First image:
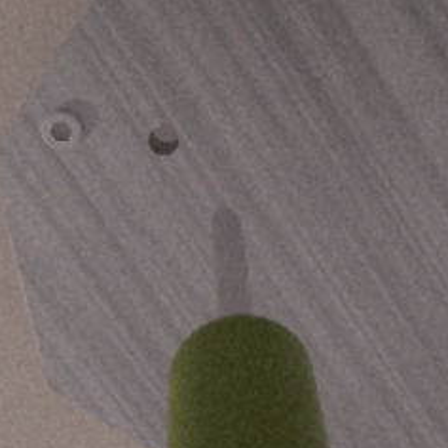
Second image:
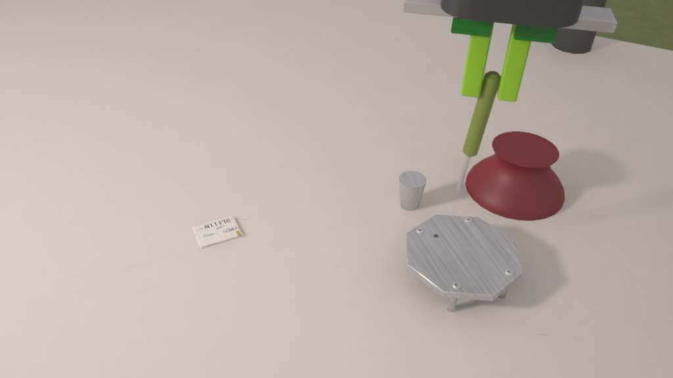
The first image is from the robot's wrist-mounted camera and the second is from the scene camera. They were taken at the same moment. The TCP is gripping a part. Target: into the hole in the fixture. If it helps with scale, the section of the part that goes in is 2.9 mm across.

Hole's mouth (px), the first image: [163, 141]
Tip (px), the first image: [223, 207]
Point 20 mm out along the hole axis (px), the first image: [146, 200]
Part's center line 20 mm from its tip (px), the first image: [232, 296]
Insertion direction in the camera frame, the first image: [-0.02, -0.33, 0.94]
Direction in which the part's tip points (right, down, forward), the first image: [-0.10, -0.32, 0.94]
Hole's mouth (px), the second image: [436, 235]
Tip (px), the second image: [457, 193]
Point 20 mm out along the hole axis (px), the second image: [440, 214]
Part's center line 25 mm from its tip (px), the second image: [466, 163]
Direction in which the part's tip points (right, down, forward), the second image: [-0.10, 0.78, 0.62]
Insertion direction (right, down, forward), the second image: [-0.02, 0.79, 0.62]
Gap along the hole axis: 36 mm
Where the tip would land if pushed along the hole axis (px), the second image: [449, 233]
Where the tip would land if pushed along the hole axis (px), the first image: [237, 98]
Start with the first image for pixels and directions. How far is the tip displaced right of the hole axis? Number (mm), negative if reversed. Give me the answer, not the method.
7
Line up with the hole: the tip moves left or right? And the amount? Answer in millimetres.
7 mm left
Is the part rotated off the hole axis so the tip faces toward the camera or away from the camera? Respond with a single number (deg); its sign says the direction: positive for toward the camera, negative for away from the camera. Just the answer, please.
-1.9
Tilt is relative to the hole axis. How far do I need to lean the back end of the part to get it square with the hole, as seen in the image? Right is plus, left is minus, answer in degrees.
-4.3°
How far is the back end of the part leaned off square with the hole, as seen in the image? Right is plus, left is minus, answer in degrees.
4.3°
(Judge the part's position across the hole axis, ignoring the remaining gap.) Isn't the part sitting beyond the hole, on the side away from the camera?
No
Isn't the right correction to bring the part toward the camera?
No
